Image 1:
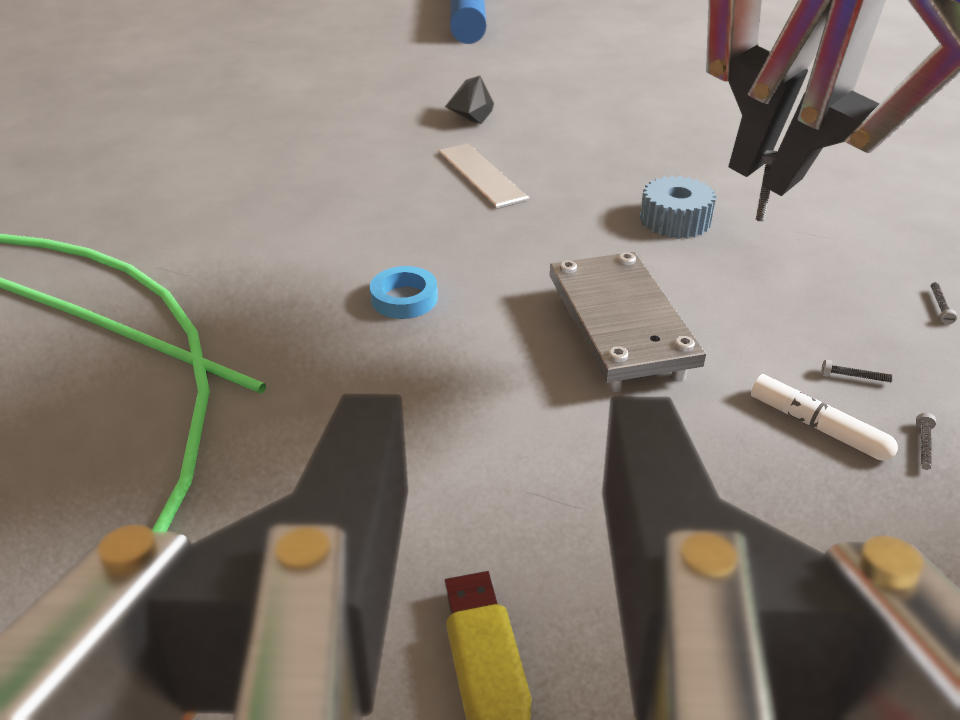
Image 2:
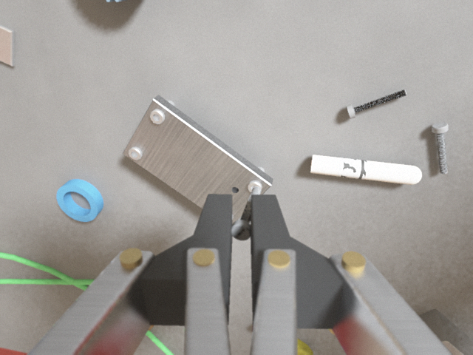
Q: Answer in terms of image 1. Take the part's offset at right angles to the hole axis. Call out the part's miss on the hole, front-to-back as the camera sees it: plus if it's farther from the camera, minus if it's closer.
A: +19.1 mm
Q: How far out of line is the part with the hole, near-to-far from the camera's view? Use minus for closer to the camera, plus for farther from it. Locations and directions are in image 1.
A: +19.1 mm
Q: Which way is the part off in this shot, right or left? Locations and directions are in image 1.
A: It's off to the right.
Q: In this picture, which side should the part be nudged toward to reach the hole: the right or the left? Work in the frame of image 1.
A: It should be nudged toward the left.
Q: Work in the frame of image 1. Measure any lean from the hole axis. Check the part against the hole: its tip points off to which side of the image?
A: Right
